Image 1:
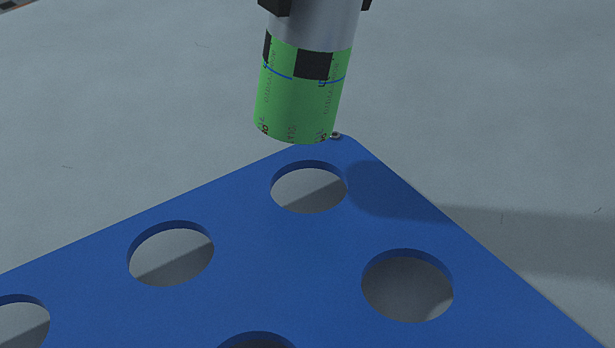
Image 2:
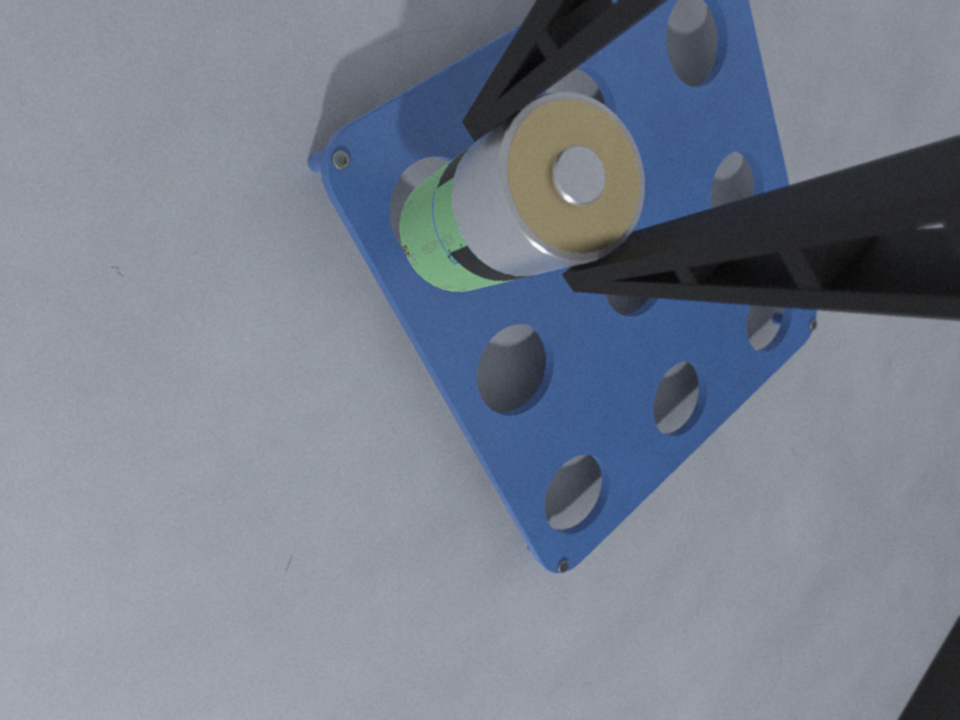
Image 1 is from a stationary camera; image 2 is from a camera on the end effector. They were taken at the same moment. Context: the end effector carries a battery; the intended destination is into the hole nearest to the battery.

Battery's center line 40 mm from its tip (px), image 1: [316, 3]
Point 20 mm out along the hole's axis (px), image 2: [480, 214]
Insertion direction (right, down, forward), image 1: [0.03, 0.75, 0.66]
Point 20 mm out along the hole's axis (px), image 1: [306, 138]

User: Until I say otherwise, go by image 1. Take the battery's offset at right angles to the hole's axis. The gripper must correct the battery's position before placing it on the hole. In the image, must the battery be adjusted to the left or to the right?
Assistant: To the right
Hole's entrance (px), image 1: [308, 185]
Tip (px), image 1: [292, 124]
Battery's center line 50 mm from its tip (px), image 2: [576, 176]
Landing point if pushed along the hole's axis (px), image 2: [413, 228]
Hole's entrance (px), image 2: [438, 212]

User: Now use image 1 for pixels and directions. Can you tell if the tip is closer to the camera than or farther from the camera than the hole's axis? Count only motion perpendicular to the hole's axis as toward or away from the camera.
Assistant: Farther

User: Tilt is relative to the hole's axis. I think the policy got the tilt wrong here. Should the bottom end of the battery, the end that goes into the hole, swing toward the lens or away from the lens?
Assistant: away

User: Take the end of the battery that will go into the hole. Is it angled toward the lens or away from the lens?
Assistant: Toward the lens
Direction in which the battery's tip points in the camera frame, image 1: [-0.18, 0.82, 0.54]
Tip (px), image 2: [455, 232]

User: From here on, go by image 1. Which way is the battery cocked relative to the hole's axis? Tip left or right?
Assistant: Left

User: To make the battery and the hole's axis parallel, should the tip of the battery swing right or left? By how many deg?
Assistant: Right, 13°
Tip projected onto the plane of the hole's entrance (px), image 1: [295, 172]

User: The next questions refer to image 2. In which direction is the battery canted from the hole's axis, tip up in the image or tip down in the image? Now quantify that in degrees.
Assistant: Down, 12°

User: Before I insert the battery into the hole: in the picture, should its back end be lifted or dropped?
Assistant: Dropped

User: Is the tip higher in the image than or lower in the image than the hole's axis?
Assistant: Lower
